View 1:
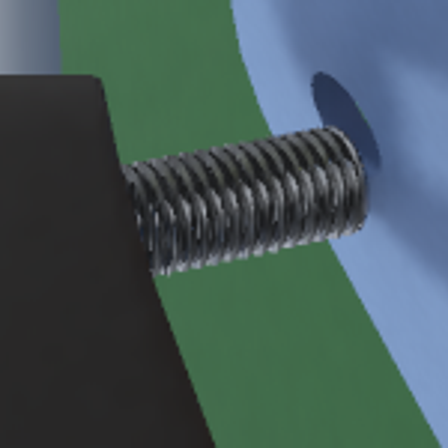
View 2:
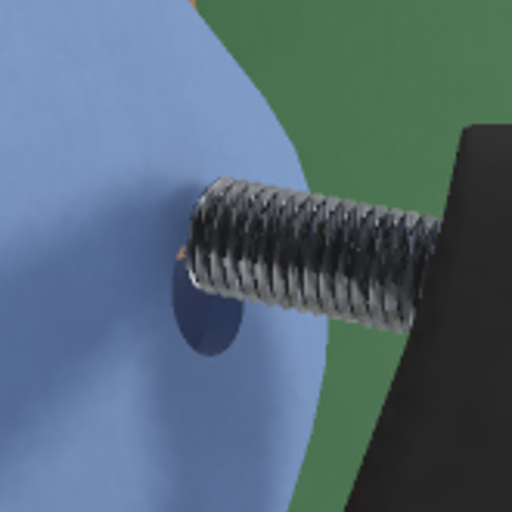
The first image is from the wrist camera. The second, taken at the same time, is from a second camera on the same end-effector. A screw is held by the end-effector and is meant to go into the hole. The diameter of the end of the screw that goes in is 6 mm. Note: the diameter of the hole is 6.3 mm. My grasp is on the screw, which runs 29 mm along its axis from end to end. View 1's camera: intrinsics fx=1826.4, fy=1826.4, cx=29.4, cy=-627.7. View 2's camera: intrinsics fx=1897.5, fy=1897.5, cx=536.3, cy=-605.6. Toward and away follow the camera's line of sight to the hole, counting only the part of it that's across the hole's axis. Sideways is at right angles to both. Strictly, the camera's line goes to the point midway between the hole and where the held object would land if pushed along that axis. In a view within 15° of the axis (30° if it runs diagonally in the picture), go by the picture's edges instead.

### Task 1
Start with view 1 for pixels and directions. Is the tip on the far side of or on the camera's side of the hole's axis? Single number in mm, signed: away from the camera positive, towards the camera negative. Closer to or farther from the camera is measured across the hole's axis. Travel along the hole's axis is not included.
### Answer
+2.0

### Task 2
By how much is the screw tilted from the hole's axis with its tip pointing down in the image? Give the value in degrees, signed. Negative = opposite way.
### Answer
+16.7
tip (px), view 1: (343, 178)
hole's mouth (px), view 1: (345, 124)
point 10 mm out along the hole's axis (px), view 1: (202, 214)
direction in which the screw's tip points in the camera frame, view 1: [0.92, 0.00, 0.39]
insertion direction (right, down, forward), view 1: [0.86, -0.33, 0.39]
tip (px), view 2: (211, 232)
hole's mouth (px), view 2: (208, 292)
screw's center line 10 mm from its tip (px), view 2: (371, 264)
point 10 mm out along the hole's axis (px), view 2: (357, 264)
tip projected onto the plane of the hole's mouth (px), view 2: (196, 235)
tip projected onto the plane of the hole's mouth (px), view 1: (357, 169)

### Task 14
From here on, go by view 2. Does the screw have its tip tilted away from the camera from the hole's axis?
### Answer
no

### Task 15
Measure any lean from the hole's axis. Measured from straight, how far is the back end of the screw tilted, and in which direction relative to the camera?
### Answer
7.0°, away from the camera

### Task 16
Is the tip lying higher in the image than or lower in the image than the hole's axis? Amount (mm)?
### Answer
higher, 3.0 mm

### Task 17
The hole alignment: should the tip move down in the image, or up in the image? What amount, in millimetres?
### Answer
down, 3.0 mm
